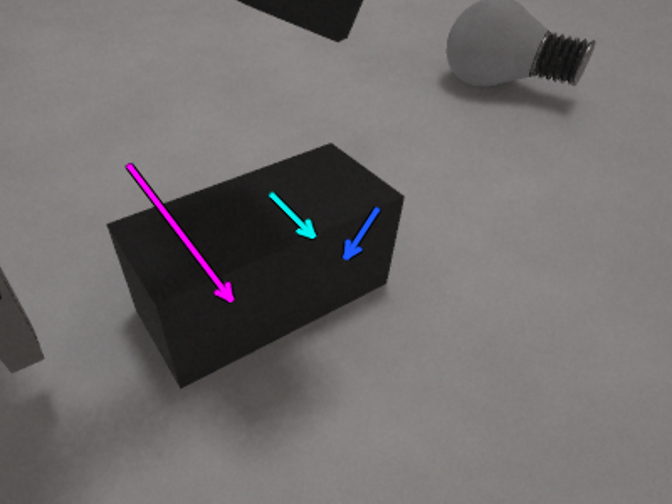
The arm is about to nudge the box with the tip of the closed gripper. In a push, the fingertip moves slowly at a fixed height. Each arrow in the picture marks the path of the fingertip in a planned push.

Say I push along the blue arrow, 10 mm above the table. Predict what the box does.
It slides, and turns clockwise by about 5° (seen from above).
